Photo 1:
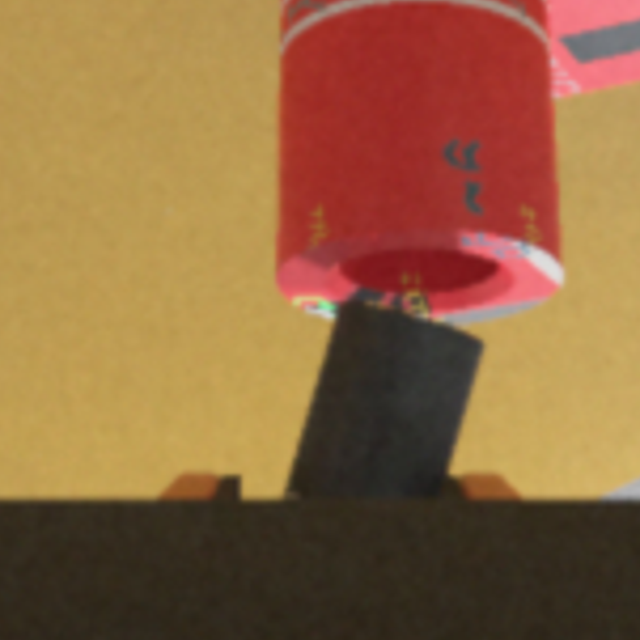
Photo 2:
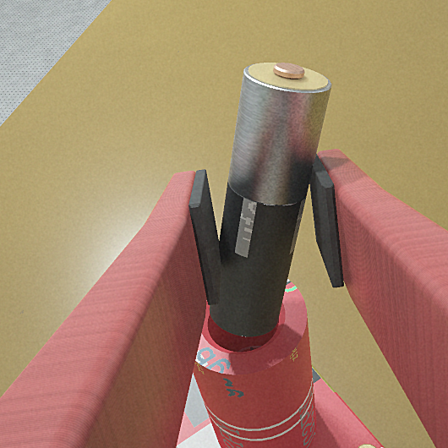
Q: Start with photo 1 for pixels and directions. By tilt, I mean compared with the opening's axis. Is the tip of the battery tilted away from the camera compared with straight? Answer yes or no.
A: no

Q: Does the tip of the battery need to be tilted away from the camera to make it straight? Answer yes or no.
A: yes

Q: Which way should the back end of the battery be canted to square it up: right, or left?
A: It should be canted right.

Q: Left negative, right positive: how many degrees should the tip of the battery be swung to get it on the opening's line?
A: -17°

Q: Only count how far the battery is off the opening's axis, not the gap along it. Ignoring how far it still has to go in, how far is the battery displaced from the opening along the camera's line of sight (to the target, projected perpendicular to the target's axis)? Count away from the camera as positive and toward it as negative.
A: -2.9 mm

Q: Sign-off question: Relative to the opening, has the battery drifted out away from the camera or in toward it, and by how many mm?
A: In toward the camera, 2.9 mm

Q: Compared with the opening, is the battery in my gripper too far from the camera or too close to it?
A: It's too close to the camera.

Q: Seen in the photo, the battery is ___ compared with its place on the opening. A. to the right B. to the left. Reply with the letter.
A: B

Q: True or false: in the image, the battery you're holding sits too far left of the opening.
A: True
